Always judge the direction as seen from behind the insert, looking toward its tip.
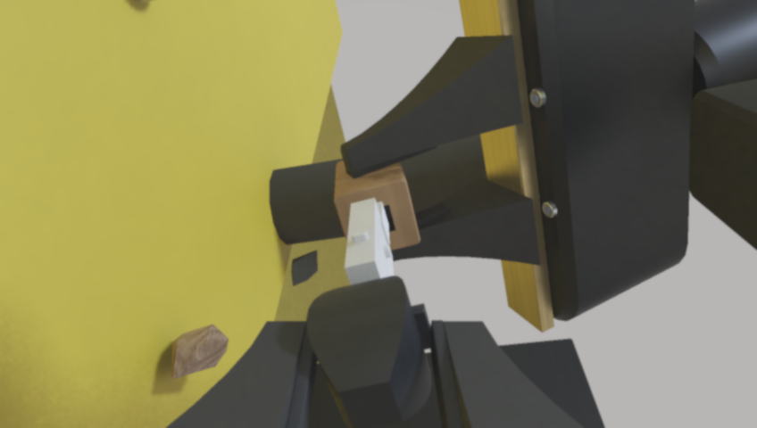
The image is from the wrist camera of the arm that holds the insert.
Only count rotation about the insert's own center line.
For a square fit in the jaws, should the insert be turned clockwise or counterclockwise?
clockwise
